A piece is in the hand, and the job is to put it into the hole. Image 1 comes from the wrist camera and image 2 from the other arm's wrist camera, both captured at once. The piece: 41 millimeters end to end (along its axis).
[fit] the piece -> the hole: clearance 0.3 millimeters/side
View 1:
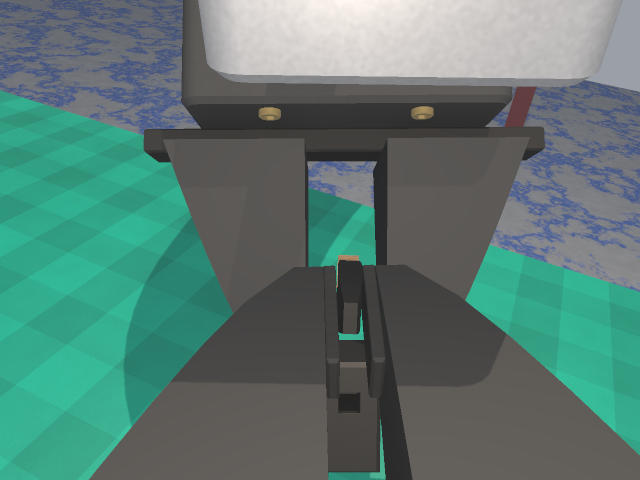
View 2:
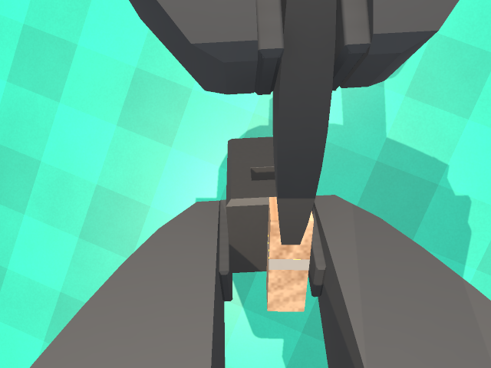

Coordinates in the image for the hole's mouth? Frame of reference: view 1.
(349, 403)

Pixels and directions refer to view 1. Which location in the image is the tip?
(347, 264)

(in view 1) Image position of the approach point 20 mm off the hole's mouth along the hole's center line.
(355, 450)

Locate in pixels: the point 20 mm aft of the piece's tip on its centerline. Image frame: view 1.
(348, 285)

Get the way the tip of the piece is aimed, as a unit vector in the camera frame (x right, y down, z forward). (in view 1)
[0.04, -0.13, 0.99]

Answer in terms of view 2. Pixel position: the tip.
(284, 298)

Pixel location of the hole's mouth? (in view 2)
(264, 173)

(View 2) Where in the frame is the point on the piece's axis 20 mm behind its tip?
(294, 147)

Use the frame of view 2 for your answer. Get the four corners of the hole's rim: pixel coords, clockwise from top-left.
(250, 167), (275, 166), (278, 179), (251, 180)

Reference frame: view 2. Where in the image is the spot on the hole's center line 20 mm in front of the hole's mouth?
(261, 65)

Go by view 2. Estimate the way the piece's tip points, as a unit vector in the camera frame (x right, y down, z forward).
[0.00, 0.86, 0.51]

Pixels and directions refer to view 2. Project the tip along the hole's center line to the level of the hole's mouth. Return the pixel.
(284, 300)

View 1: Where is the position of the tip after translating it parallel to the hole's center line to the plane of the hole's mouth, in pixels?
(347, 264)

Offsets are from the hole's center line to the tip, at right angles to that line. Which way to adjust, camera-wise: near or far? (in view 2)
Far.

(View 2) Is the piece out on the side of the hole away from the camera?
No

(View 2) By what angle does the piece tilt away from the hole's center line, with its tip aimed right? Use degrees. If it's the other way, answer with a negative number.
-2

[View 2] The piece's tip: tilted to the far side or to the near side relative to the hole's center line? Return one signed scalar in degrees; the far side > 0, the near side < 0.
0

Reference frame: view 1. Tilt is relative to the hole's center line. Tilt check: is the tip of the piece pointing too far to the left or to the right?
right

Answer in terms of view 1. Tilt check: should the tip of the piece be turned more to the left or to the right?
left
